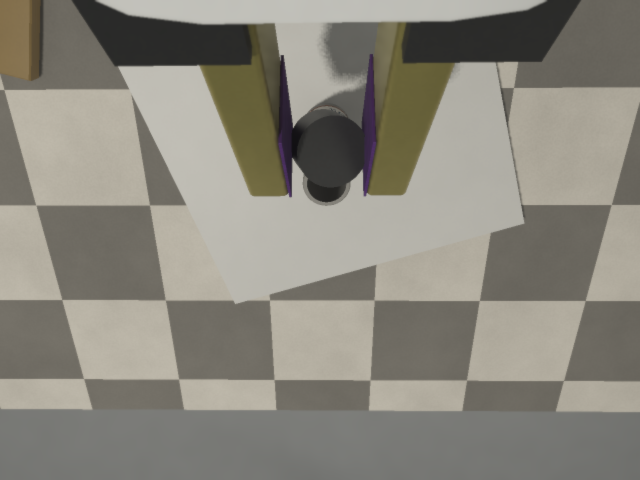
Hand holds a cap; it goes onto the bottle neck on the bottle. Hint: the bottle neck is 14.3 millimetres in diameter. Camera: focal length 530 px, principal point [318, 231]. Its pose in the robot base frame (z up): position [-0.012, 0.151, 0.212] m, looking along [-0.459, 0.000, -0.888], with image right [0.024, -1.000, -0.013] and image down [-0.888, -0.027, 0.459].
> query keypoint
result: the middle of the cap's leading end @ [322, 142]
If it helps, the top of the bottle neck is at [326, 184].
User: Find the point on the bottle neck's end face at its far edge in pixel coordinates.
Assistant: [326, 206]
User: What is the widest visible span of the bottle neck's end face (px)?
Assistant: 48 px
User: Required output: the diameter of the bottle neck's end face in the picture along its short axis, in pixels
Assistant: 44 px
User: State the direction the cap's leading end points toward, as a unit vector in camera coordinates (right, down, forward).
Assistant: [-0.20, -0.34, 0.92]
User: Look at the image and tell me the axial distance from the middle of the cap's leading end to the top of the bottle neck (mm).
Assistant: 4.6 mm
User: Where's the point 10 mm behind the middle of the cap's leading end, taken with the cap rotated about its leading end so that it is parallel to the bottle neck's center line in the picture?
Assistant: [322, 154]
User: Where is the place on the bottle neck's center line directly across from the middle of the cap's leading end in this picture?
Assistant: [326, 190]
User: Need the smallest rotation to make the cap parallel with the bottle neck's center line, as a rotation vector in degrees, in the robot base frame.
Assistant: [-12, -7, 0]
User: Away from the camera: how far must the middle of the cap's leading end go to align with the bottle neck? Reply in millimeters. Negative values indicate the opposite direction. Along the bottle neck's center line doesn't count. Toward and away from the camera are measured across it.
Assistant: 14.2
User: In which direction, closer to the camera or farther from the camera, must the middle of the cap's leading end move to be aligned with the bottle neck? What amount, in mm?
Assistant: Farther, 14.2 mm
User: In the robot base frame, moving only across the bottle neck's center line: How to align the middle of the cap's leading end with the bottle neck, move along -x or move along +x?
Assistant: -x
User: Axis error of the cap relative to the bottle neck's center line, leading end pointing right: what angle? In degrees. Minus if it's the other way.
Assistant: -12.4
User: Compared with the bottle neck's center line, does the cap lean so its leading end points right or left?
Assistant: Left
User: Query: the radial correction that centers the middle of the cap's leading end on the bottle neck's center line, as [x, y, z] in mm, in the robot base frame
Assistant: [-14.2, -1.6, 0.0]
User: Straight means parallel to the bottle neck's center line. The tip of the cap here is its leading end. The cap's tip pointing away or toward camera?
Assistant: away
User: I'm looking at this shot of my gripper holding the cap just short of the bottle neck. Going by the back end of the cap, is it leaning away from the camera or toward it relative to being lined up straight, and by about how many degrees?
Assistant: Toward the camera, 7.2°
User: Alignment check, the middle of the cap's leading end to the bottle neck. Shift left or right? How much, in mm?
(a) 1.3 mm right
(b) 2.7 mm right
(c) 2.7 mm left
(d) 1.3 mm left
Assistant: a
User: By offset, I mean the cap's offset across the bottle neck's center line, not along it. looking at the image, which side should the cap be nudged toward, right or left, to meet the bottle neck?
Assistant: right
